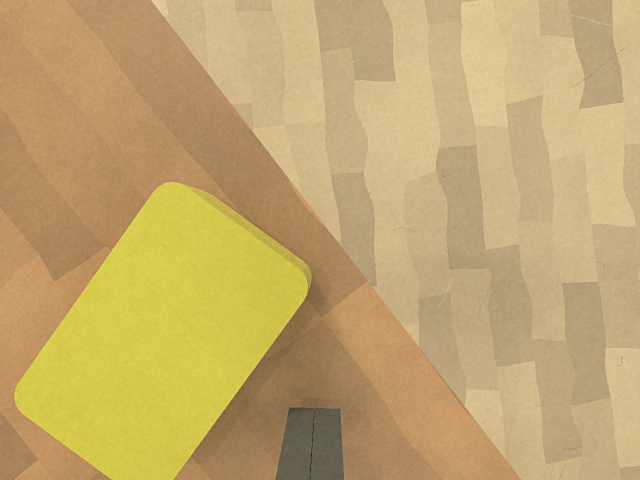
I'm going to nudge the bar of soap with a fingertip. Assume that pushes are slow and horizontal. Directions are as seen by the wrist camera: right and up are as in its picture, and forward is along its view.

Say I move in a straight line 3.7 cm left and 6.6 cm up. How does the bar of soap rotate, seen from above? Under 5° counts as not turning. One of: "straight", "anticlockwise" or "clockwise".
anticlockwise

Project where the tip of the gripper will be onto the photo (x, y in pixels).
(212, 247)

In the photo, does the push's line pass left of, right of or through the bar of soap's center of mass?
Right of it
